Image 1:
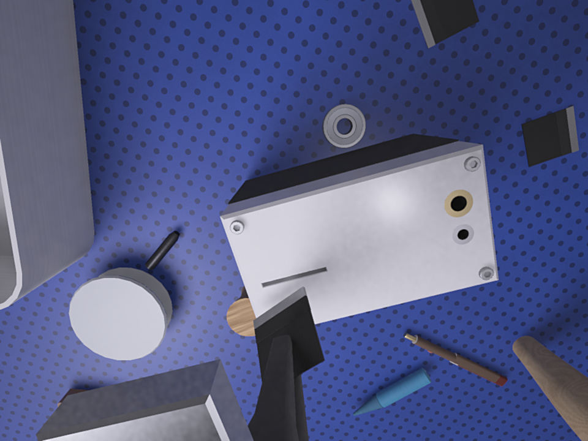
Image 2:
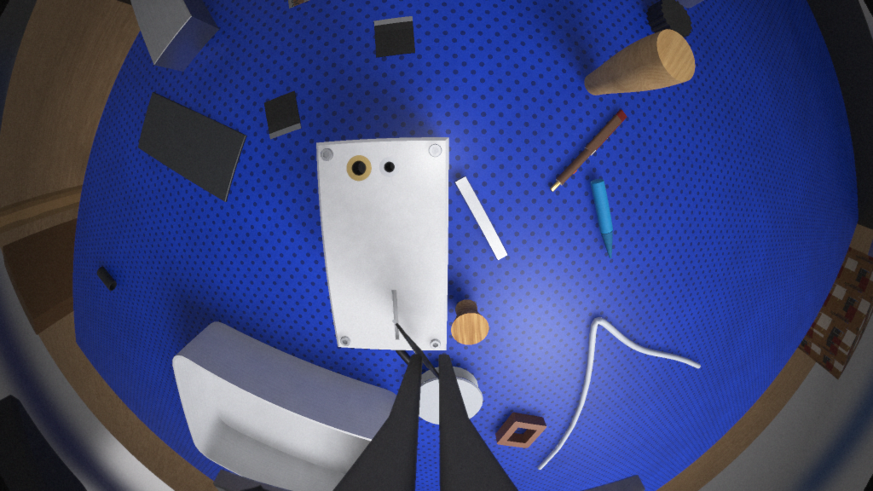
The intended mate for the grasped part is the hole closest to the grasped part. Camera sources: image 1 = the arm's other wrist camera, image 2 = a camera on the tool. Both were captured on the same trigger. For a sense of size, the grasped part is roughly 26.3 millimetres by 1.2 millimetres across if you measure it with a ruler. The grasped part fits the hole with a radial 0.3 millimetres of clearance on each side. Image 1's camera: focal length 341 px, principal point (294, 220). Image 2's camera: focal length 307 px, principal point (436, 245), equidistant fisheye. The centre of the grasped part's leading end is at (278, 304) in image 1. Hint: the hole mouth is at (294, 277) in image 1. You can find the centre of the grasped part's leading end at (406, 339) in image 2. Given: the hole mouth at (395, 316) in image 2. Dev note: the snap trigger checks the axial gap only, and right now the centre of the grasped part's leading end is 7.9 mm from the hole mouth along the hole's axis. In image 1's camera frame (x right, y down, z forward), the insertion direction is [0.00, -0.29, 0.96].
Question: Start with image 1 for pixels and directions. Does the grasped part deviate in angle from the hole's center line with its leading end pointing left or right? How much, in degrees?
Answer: 13 deg left
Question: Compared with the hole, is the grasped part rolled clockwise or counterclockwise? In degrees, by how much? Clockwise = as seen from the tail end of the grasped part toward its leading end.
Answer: 27 deg counterclockwise
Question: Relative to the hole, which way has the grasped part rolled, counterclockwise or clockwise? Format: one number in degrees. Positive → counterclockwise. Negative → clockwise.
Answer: 27
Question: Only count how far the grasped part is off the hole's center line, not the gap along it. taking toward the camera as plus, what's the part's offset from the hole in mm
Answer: -8 mm
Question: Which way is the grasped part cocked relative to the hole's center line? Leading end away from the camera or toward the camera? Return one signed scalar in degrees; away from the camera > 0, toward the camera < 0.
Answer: -25
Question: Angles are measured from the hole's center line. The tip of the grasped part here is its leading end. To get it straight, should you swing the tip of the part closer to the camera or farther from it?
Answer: farther
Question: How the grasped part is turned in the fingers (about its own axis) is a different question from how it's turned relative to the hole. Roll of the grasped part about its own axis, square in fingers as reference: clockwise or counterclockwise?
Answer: Counterclockwise
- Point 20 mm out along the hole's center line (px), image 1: (294, 303)
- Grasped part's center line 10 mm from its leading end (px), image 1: (282, 327)
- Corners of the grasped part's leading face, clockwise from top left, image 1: (253, 320), (302, 286), (304, 287), (255, 321)
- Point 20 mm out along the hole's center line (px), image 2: (389, 339)
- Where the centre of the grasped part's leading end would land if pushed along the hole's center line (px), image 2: (408, 330)
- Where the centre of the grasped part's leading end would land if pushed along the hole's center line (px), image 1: (279, 294)
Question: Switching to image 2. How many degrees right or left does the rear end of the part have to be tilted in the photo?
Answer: 26° left.
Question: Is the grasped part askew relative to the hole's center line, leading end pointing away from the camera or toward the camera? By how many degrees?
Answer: 11 deg away
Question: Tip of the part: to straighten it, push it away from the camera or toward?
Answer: Toward
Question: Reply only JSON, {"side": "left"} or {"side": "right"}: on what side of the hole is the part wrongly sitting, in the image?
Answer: {"side": "right"}
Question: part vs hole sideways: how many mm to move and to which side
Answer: 7 mm, left
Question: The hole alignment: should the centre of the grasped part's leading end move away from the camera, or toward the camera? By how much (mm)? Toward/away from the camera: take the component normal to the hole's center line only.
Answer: 7 mm toward
